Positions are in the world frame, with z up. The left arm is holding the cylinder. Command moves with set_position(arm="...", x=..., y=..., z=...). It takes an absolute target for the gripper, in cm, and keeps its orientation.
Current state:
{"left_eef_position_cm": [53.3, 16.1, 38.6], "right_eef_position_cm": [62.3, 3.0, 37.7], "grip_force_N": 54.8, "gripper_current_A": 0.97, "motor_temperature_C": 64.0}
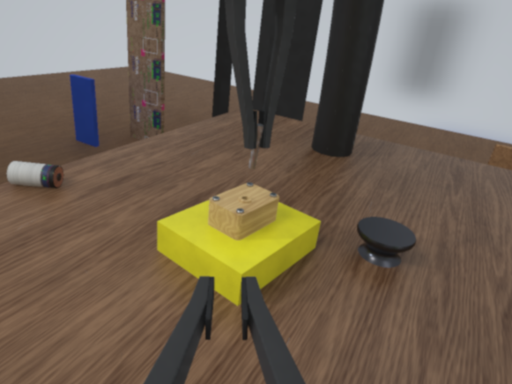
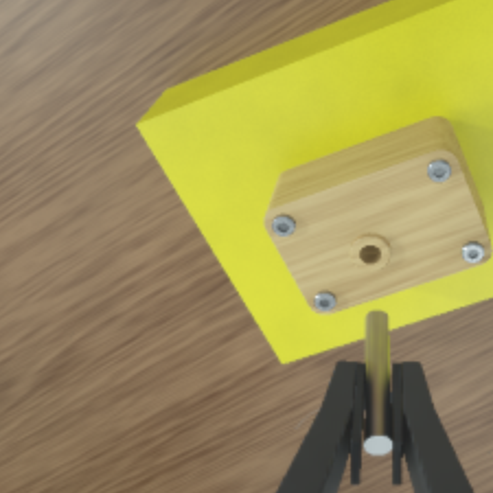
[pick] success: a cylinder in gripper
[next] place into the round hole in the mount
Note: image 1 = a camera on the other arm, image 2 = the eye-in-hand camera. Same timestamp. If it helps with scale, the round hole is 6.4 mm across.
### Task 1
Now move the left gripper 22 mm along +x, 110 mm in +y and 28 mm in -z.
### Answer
set_position(arm="left", x=55.5, y=27.1, z=35.8)

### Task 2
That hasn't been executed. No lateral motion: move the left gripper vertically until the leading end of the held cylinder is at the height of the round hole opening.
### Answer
set_position(arm="left", x=53.3, y=16.1, z=35.8)
